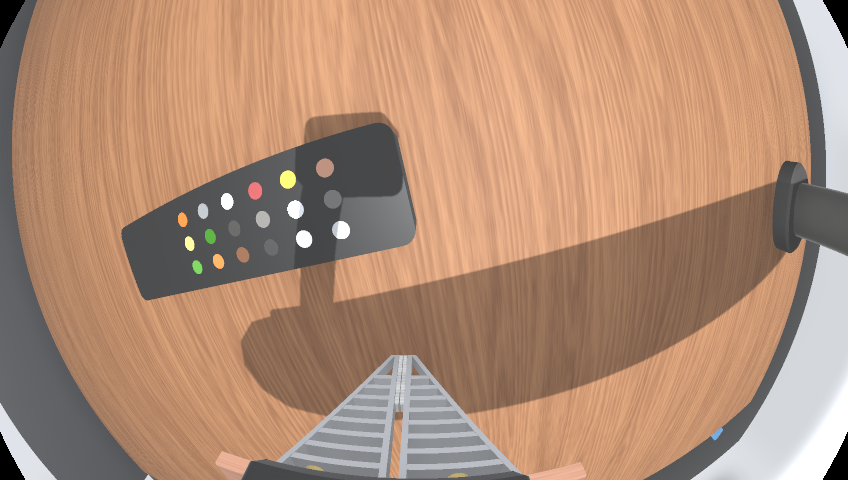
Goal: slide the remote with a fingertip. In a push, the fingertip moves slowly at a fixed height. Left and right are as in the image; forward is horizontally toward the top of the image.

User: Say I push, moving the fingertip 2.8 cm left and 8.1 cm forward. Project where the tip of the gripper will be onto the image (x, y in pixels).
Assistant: [325, 177]

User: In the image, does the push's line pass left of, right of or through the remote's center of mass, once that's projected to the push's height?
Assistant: Right of it

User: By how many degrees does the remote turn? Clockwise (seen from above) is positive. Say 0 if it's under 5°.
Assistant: -19

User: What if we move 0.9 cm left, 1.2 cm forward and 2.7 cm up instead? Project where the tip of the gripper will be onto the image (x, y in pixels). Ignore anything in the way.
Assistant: [373, 377]
